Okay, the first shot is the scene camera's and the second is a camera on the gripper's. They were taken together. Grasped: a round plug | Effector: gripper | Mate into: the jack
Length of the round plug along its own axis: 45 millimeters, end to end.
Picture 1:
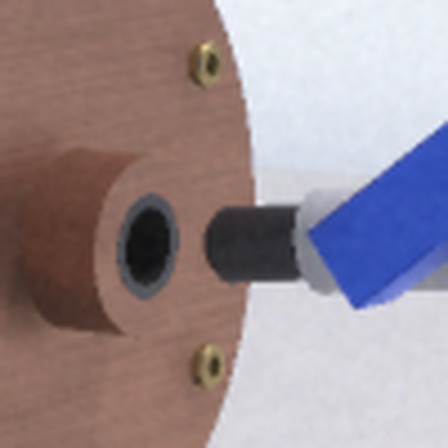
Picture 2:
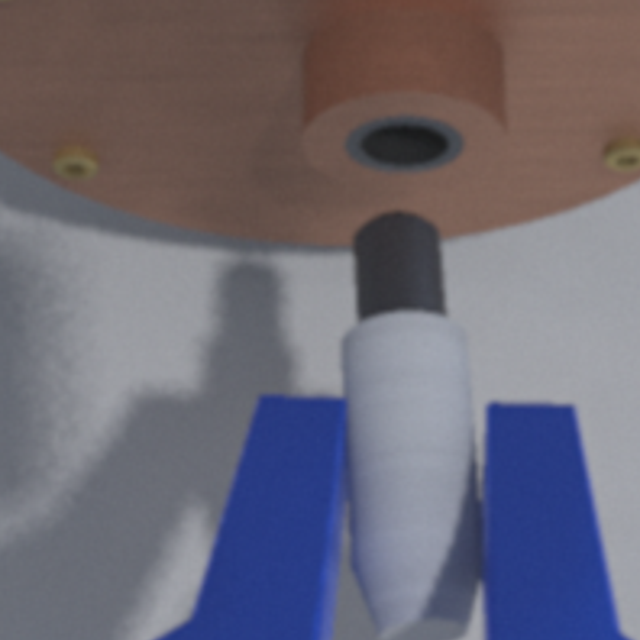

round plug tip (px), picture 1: [218, 245]
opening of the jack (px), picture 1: [148, 246]
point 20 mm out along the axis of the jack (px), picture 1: [291, 261]
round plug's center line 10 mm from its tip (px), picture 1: [292, 242]
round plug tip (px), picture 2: [395, 227]
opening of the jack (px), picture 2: [404, 145]
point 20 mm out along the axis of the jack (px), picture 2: [407, 314]
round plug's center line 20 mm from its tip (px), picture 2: [407, 395]
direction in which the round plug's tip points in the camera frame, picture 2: [-0.06, -0.90, 0.43]
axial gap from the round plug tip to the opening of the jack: 1.05 cm
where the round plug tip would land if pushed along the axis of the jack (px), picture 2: [394, 139]
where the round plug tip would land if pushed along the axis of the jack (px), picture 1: [142, 237]
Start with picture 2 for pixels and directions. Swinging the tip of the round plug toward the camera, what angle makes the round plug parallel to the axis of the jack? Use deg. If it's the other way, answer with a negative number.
7.0
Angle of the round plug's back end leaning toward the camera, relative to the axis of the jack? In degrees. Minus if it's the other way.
7.0
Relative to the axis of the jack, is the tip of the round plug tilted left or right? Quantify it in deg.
2.8 degrees left
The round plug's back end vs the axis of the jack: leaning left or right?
right
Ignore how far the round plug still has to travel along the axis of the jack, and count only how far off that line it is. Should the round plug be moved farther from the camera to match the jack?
Yes
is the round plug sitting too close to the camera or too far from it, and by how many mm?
too close to the camera, 1.3 mm
